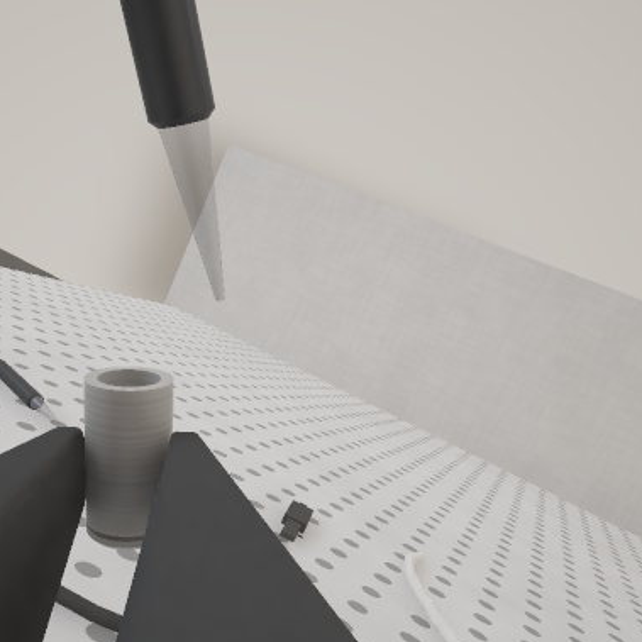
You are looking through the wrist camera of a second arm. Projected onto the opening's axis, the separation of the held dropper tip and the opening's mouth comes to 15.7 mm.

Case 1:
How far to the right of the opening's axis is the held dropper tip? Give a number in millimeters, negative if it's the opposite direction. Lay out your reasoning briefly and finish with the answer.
Tip at (220, 299), opening at (129, 377)
Gap along the axis ≈ 15.7 mm
Pushed straight in, it lands at (216, 399)
Its miss has a component of 87.1 px to the right
Scale that way ≈ 6.16 px/mm
Offset = 87.1 / 6.16 = 14.1 mm
Answer: 14.1

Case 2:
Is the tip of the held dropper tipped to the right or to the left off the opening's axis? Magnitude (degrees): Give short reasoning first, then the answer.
Tip at (220, 299)
30 mm back along its center line: (174, 82)
If it were straight, that would be at (229, 80)
The difference has a component of 55.9 px to the left
At about 7.51 px/mm, that's 55.9 / 7.51 = 7.4 mm
Its tail end leans asin(7.4 / 30) = 14° that way, so its tip points to the right
Answer: Right, 14°

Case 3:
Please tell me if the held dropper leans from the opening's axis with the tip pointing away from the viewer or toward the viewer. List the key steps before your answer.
If it were straight, the held dropper would be seen about 81° from end-on
It's seen about 72° from end-on
Its tail end leans 81 - 72 = 9° toward the viewer, so its tip points away from the viewer
Answer: Away

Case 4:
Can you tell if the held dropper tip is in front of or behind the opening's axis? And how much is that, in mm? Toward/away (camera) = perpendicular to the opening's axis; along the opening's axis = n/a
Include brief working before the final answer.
Tip at (220, 299), opening at (129, 377)
Gap along the axis ≈ 15.7 mm
Pushed straight in, it lands at (216, 399)
Its miss has a component of 19.4 px toward the viewer
Scale that way ≈ 1.76 px/mm
Offset = 19.4 / 1.76 = 11.0 mm
Answer: In front, 11.0 mm

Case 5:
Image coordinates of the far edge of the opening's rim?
(131, 369)

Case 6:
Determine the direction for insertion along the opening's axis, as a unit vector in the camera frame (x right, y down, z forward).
[-0.05, 0.95, 0.31]

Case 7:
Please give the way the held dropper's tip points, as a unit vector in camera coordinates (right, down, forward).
[0.19, 0.87, 0.46]
